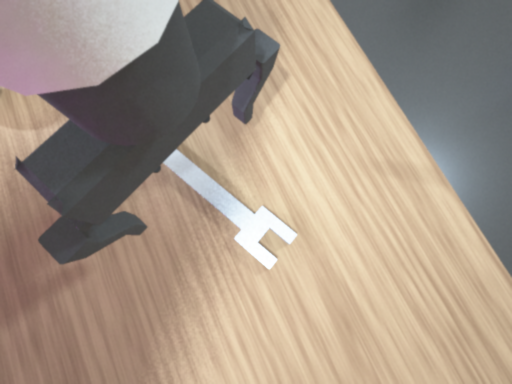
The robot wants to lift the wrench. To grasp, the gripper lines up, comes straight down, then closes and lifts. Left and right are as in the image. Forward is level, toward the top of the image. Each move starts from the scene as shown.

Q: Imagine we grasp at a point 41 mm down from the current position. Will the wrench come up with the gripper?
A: Yes

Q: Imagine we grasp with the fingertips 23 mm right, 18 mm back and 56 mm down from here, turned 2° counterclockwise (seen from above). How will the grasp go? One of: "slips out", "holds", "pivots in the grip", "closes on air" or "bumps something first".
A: bumps something first

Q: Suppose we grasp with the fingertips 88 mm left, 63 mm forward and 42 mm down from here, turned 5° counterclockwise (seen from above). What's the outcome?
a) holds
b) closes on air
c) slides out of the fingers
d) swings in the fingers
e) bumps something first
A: b

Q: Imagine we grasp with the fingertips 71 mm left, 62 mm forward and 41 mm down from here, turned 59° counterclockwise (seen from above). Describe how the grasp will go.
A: It slips out as the fingers close.

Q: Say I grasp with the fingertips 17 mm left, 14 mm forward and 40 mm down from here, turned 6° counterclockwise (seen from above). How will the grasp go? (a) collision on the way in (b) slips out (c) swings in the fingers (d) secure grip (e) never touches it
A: d

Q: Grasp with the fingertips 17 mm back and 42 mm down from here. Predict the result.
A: It's held firmly, and lifts cleanly.

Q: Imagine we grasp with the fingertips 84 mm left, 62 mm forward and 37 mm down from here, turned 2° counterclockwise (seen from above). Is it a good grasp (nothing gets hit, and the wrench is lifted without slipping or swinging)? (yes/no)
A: no

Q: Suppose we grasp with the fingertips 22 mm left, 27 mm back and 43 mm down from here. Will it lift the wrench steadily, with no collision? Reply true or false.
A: true
